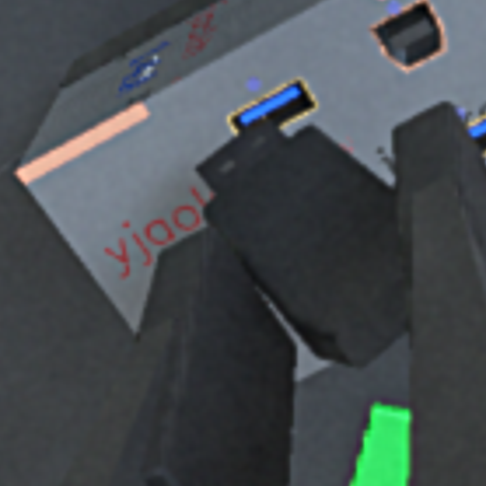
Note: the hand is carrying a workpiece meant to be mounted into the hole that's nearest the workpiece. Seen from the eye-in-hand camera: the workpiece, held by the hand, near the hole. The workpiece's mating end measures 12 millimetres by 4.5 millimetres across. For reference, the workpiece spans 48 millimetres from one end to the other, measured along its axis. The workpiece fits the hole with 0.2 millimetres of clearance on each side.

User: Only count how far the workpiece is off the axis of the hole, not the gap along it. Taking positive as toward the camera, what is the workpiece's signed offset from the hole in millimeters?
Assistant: -0.9 mm
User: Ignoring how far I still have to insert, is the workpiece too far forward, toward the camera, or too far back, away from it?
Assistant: It's too far back.
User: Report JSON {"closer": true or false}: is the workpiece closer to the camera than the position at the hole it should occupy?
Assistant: {"closer": false}
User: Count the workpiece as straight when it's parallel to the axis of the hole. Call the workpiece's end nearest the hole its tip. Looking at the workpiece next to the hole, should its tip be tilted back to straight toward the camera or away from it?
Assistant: Its tip should be tilted back toward the camera.
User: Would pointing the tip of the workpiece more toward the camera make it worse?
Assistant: No
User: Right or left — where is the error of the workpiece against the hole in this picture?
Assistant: Left
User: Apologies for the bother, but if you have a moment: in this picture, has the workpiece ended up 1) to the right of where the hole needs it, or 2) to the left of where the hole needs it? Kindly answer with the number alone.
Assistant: 2
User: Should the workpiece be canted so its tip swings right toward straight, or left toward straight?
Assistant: Right
